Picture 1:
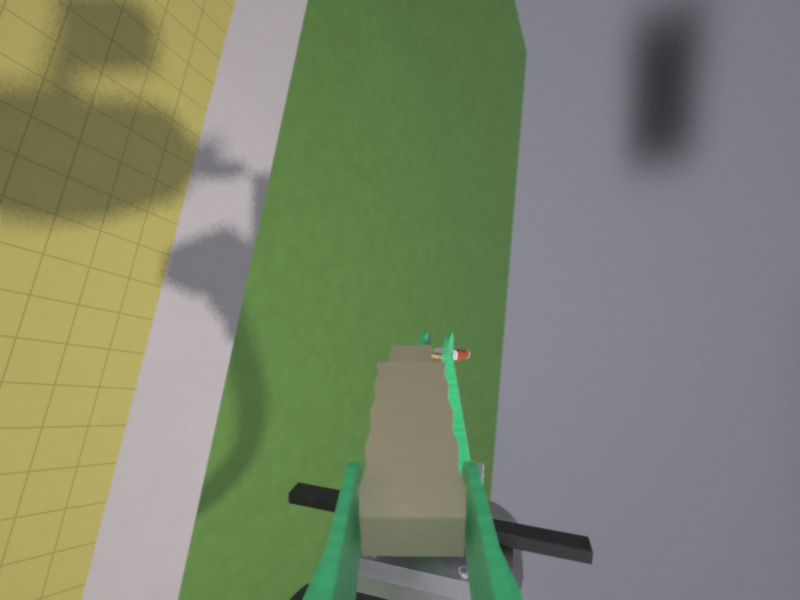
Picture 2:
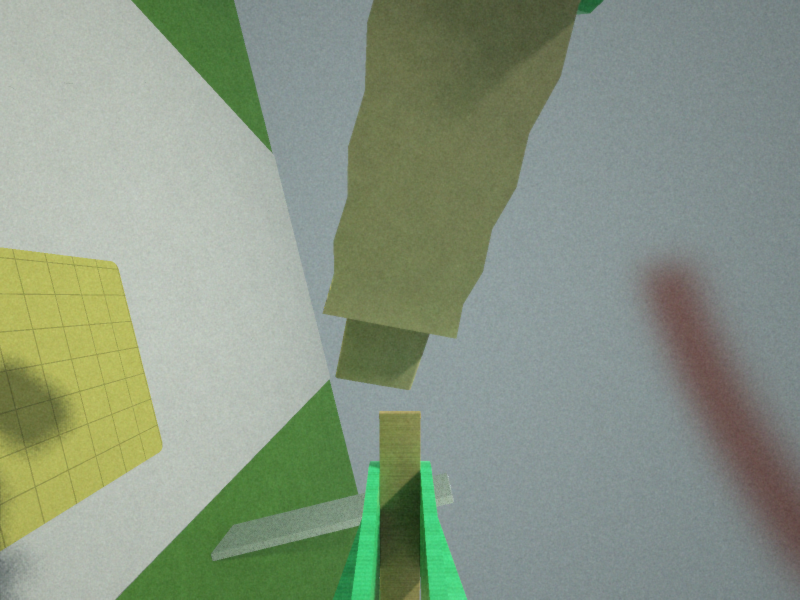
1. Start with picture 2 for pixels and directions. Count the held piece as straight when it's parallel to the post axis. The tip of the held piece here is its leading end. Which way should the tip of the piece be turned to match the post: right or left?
Right

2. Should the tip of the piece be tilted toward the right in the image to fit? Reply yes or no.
yes

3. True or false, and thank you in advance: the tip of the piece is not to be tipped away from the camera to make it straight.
True

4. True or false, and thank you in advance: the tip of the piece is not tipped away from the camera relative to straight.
False

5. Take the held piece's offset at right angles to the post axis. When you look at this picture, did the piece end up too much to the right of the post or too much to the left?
left

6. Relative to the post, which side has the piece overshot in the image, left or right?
Left

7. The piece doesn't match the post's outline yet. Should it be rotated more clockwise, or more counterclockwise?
It should be rotated more clockwise.

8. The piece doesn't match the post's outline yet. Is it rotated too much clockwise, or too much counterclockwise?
It's rotated too much counterclockwise.
